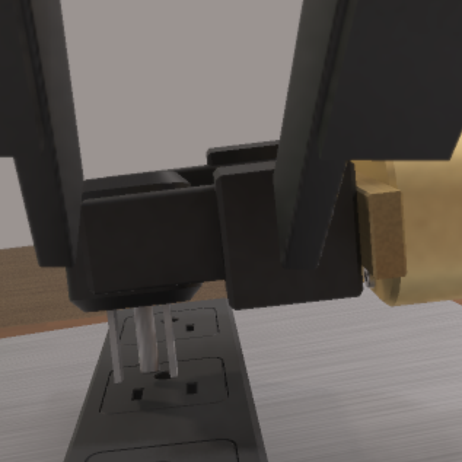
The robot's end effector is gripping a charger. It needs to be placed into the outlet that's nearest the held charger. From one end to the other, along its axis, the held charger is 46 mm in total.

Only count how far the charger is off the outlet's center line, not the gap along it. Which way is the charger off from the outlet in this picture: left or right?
left

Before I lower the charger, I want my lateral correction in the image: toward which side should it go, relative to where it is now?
The right.

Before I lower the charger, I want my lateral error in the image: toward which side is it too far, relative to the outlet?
The left.

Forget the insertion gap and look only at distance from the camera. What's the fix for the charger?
Move it away from the camera.

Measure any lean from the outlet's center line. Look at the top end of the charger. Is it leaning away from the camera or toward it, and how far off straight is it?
Away from the camera, 12 degrees

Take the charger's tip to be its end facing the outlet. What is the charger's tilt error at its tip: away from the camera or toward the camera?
The tip is off by 12° toward the camera.
